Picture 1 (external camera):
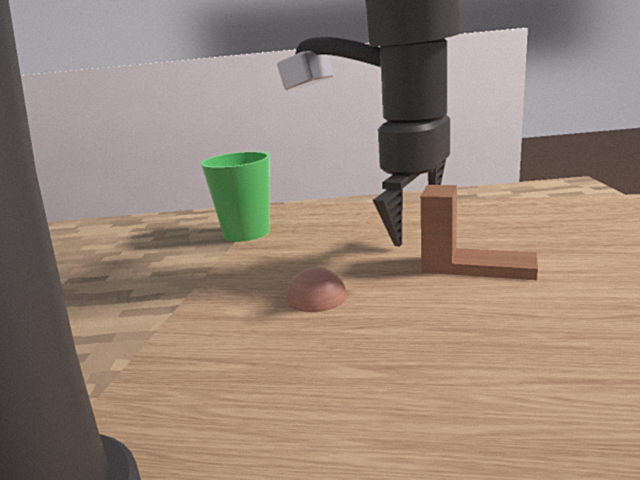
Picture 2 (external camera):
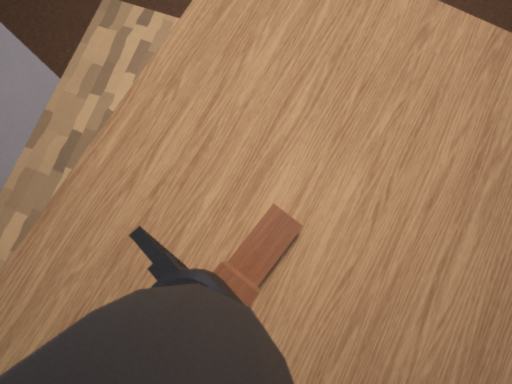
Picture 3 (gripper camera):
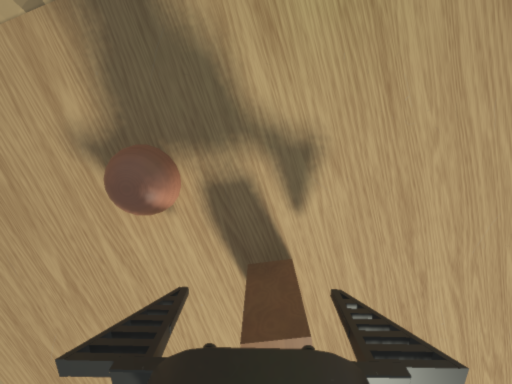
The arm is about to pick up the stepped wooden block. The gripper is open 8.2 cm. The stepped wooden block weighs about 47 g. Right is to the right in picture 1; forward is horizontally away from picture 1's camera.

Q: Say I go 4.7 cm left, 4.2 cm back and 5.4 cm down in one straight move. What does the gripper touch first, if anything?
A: The stepped wooden block
